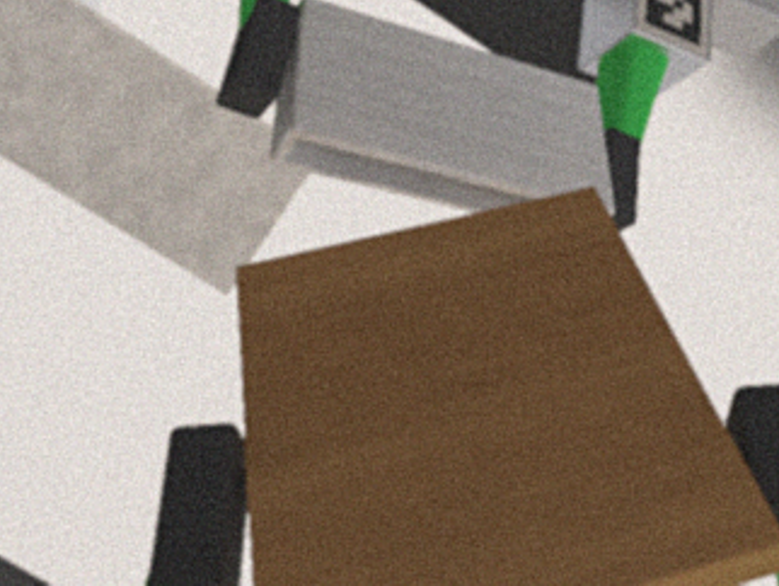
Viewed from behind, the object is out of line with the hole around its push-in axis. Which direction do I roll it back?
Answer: Clockwise
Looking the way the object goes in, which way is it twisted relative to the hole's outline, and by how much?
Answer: Counterclockwise, 30°
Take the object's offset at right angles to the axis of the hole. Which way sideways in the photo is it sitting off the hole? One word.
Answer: left
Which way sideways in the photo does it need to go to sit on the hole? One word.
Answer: right
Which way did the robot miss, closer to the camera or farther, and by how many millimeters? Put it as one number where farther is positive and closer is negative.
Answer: -10 mm
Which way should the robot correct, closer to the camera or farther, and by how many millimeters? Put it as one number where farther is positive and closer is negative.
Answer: +10 mm
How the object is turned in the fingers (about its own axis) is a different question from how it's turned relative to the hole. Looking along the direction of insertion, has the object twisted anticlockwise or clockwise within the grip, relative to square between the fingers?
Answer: anticlockwise
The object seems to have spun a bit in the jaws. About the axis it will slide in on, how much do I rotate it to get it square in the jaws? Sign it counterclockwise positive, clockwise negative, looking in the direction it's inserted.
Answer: -2°
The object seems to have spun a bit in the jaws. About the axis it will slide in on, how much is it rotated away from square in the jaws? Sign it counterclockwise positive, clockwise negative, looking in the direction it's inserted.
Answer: 2°
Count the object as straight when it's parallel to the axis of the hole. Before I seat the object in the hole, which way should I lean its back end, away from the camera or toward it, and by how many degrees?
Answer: Away from the camera, by 20 degrees.
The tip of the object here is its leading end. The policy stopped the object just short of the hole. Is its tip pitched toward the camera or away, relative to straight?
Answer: Its tip is pitched away from the camera.
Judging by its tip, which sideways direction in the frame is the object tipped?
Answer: Left
